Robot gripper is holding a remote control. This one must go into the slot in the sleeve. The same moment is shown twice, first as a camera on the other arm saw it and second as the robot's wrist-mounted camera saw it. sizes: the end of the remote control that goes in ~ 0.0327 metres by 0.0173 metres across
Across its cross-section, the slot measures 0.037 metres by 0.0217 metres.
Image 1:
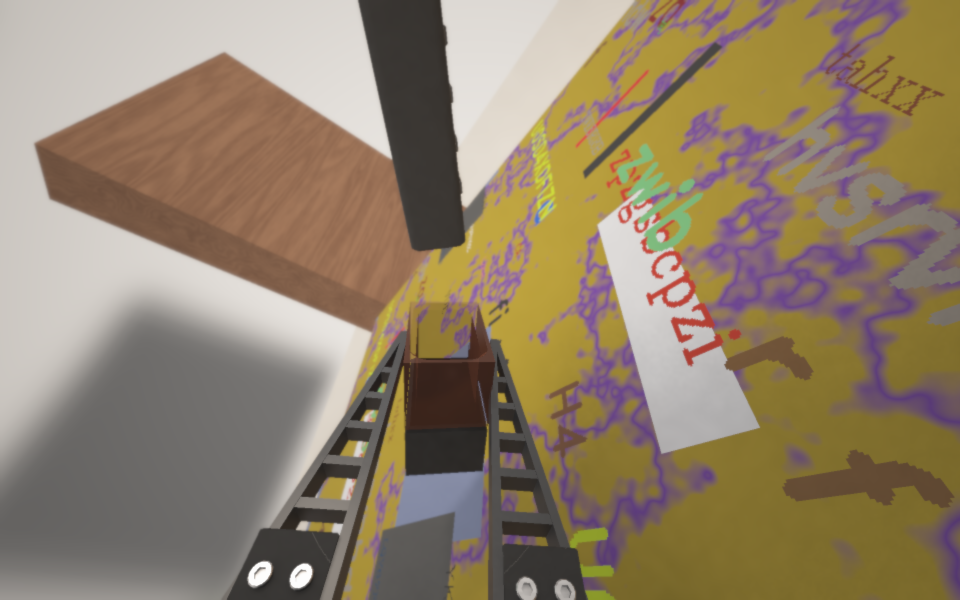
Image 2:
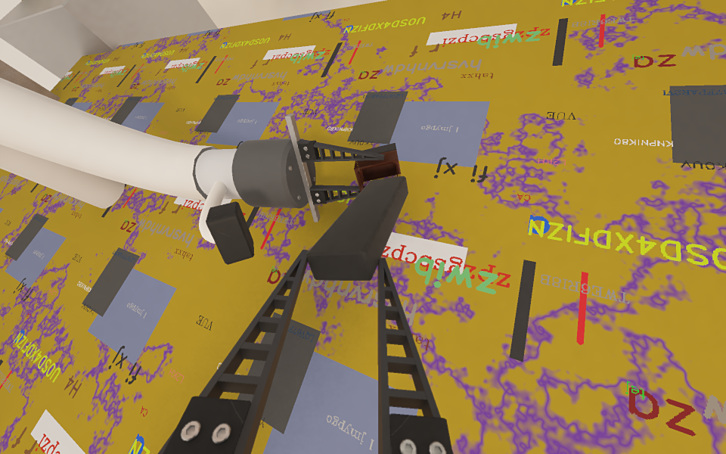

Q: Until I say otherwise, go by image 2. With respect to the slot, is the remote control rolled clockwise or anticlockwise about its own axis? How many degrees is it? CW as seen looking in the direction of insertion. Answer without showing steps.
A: 0 deg

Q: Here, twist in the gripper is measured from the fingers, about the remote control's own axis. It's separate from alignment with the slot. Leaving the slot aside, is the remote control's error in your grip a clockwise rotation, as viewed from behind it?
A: No

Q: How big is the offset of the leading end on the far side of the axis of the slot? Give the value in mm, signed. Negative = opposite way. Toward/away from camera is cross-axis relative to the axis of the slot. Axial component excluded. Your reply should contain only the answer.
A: -5.7

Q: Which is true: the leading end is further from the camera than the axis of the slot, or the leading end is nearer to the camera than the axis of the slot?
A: Nearer

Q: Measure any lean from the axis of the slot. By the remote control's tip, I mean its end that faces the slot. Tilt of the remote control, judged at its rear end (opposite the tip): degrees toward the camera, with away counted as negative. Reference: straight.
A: 8°

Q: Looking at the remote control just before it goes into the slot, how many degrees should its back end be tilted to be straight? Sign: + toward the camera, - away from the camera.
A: -8°
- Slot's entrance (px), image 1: (447, 327)
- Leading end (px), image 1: (437, 227)
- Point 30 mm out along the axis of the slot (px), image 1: (450, 248)
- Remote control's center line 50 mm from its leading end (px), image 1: (409, 52)
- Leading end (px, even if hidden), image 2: (388, 187)
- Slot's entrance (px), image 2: (378, 177)
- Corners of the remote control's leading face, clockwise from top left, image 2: (371, 181), (404, 176), (407, 193), (374, 197)
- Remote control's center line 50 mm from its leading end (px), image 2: (374, 210)
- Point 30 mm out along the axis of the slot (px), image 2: (379, 191)
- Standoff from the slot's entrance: 34.4 mm
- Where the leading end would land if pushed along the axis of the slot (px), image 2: (387, 171)
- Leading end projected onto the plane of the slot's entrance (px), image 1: (435, 315)

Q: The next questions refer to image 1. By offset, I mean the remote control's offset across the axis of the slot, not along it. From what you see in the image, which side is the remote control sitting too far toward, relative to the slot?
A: The left

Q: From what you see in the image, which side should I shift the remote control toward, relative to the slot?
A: The right
